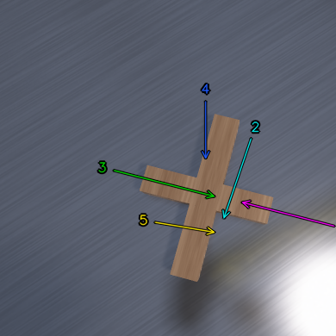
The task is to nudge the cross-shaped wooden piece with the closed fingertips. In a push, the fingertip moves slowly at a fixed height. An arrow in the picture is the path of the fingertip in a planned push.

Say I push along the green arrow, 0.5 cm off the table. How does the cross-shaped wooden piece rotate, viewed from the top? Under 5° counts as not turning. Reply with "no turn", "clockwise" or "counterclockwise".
no turn

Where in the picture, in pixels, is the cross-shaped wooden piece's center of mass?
[206, 195]

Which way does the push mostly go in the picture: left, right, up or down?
right

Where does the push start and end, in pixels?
From [114, 170] to [213, 196]
